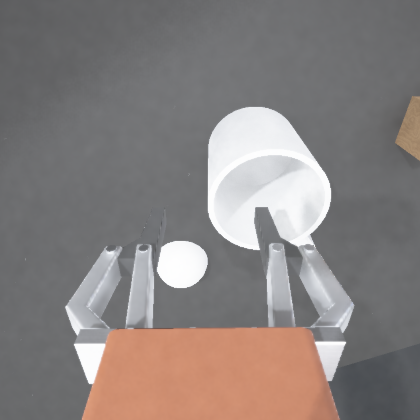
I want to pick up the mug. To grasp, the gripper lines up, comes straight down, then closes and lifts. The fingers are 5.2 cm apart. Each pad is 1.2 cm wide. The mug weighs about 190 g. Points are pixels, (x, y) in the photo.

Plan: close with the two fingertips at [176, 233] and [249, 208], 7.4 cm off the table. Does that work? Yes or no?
Yes
